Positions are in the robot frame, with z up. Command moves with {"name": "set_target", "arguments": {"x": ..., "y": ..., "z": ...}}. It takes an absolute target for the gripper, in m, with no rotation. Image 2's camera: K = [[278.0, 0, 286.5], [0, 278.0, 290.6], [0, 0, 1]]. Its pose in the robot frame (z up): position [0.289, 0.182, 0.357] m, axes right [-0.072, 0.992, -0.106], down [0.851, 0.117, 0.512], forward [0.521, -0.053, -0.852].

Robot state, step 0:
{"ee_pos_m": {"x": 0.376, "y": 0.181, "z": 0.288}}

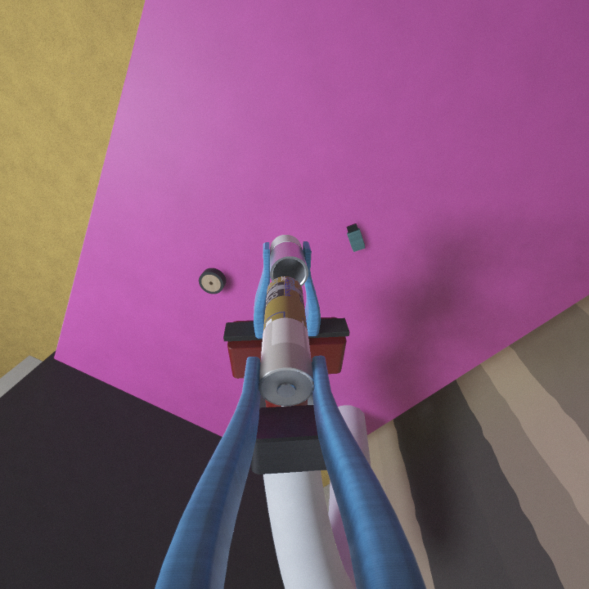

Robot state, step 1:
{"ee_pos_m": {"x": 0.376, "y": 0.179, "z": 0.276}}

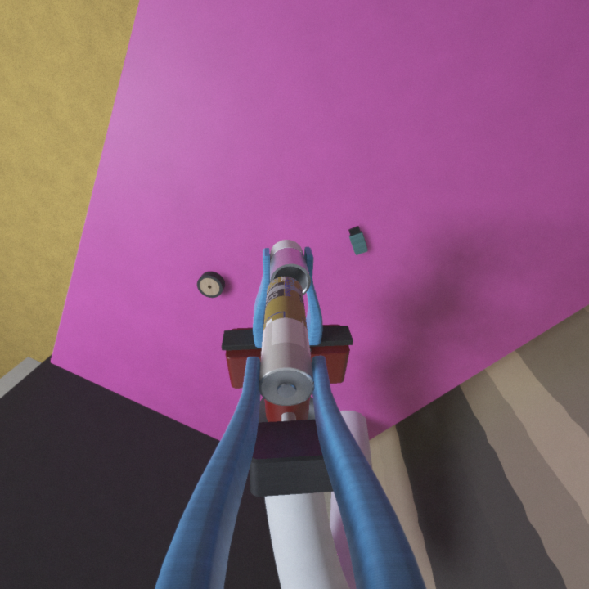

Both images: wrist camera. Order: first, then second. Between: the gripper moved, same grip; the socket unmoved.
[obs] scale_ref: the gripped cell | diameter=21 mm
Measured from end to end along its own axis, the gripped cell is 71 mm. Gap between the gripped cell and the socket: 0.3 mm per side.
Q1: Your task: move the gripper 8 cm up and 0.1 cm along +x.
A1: {"name": "set_target", "arguments": {"x": 0.377, "y": 0.179, "z": 0.356}}

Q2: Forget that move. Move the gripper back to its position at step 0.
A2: {"name": "set_target", "arguments": {"x": 0.376, "y": 0.181, "z": 0.288}}

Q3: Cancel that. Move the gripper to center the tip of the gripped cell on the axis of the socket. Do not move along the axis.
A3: {"name": "set_target", "arguments": {"x": 0.376, "y": 0.183, "z": 0.275}}
